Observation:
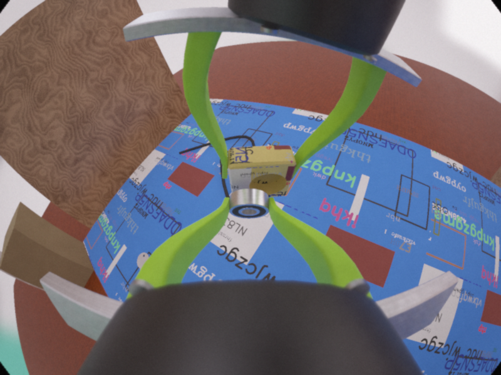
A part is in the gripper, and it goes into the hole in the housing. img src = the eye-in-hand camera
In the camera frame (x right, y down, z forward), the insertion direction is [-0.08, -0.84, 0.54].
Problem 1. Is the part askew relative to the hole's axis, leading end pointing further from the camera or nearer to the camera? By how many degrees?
nearer, 3 degrees
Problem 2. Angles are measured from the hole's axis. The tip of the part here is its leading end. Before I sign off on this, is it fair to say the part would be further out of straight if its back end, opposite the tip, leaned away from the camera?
Yes
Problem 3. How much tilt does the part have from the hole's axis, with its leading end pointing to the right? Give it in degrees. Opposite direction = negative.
4
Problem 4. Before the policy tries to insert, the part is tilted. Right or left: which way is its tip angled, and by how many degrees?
Right, 4 degrees
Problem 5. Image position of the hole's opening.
(268, 185)
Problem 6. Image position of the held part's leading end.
(249, 197)
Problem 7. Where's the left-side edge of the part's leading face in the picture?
(230, 198)
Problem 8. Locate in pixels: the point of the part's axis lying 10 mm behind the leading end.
(249, 210)
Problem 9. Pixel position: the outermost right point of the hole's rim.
(286, 183)
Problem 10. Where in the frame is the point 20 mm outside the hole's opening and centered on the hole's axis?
(271, 209)
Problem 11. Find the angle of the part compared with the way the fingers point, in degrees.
47 degrees
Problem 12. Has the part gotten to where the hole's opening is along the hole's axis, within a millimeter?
no
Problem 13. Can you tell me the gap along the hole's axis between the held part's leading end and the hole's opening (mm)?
9 mm
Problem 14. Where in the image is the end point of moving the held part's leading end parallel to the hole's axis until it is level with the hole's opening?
(248, 187)
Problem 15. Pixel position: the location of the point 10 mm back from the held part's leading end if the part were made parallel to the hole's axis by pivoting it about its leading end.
(250, 210)
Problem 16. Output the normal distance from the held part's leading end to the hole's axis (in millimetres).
15 mm
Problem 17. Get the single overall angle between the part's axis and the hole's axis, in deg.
6 degrees
